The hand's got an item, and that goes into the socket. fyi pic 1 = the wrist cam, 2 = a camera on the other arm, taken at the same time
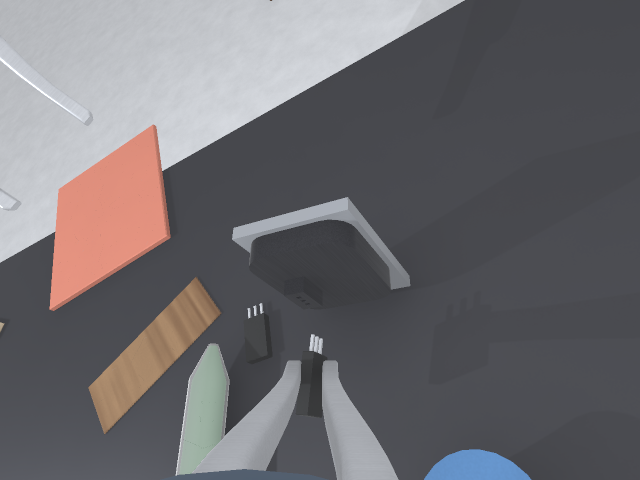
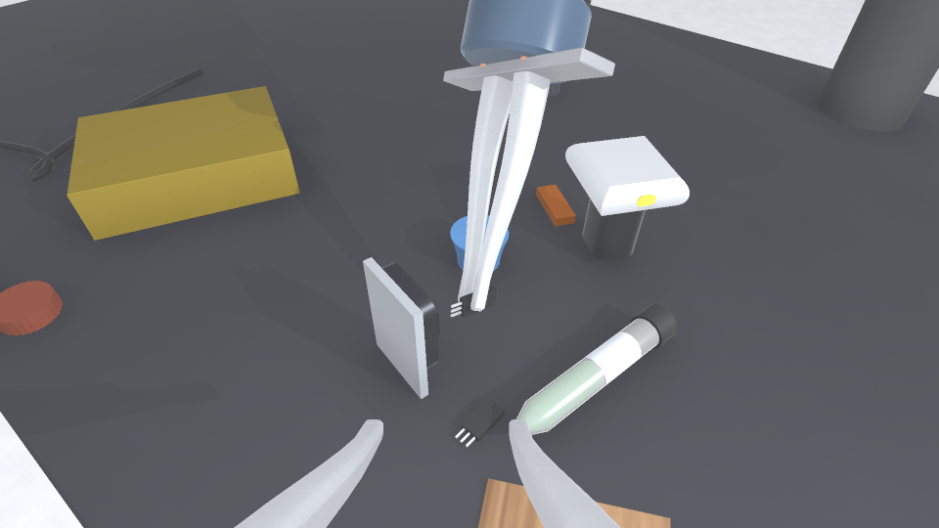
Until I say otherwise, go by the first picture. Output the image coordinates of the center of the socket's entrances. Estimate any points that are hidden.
[303, 301]

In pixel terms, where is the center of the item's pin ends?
[317, 336]

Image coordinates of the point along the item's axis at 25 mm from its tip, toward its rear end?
[309, 408]

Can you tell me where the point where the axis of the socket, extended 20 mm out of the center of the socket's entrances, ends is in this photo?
[301, 353]

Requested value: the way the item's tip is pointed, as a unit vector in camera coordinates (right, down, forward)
[0.09, -0.91, 0.41]

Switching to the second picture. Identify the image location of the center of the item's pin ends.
[451, 311]

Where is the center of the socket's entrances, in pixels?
[434, 319]

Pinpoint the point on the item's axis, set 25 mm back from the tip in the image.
[490, 296]

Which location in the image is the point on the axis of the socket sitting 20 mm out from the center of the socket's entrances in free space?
[465, 301]

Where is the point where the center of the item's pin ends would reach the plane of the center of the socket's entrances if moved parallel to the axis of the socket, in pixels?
[431, 322]

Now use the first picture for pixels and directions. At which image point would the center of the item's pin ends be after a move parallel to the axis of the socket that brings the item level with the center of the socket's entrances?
[317, 304]

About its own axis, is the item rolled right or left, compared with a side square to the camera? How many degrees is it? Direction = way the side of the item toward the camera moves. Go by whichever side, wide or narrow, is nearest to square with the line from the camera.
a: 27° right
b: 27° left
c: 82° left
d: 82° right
b

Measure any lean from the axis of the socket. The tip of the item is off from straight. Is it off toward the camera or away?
toward

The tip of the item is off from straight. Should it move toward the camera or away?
away

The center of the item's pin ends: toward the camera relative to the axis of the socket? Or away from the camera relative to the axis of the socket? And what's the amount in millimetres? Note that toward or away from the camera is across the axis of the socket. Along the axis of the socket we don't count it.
away, 3.2 mm

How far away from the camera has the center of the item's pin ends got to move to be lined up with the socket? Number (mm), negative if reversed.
-3.2

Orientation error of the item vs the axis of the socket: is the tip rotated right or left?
right

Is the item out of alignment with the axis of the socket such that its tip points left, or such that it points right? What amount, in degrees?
right, 5°

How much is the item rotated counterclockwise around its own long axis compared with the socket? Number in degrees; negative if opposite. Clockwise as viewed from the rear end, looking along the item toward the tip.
-1

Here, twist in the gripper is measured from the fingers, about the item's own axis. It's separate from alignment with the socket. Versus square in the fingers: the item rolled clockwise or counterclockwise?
counterclockwise

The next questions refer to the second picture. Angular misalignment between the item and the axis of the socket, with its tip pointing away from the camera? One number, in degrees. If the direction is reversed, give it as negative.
1

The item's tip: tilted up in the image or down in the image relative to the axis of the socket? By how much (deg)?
up, 8°
